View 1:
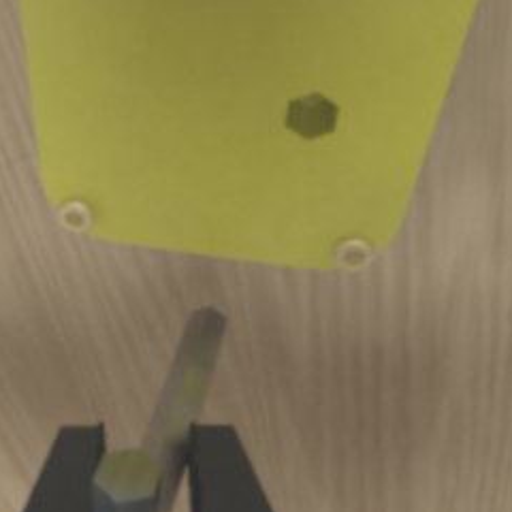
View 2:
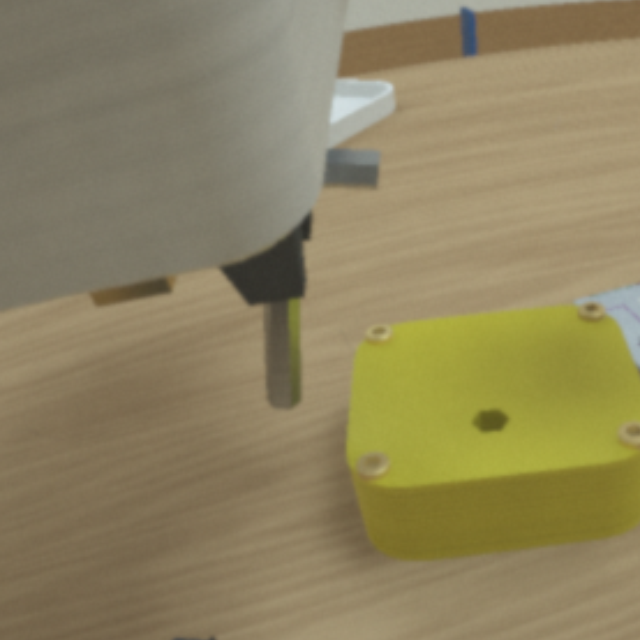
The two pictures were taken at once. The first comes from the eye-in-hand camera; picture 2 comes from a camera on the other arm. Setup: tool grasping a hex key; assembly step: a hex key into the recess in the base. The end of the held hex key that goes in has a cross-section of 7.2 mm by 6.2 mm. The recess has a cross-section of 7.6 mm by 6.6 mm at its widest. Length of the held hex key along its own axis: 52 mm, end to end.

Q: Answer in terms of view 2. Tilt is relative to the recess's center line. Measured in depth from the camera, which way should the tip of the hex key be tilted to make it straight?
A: Away from the camera

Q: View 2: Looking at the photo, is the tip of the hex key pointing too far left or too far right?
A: It's pointing too far left.

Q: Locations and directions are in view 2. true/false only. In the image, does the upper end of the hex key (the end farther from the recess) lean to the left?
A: false

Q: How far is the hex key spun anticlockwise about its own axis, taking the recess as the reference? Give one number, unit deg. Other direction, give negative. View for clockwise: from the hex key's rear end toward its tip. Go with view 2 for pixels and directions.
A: +1

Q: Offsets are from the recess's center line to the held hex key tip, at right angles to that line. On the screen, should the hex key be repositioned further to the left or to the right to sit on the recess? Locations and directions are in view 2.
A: It should be repositioned further to the right.

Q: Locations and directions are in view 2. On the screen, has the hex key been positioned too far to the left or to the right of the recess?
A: It has been positioned too far to the left.

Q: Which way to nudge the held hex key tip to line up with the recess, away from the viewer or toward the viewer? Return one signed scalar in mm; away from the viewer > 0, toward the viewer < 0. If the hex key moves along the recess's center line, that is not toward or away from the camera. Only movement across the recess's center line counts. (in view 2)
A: -16

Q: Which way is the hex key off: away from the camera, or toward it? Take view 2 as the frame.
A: away
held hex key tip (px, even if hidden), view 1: (209, 321)
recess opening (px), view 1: (311, 116)
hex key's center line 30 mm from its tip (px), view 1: (164, 452)
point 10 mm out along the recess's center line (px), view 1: (309, 161)
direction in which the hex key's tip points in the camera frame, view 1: [0.27, -0.49, 0.83]
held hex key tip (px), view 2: (284, 402)
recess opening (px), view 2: (490, 420)
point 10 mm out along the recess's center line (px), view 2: (486, 378)
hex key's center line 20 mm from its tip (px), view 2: (282, 312)
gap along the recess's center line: 2 mm
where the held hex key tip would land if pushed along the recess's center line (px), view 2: (287, 411)
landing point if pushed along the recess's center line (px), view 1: (210, 310)

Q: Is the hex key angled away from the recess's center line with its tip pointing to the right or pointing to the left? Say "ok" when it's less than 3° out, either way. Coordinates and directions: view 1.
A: right
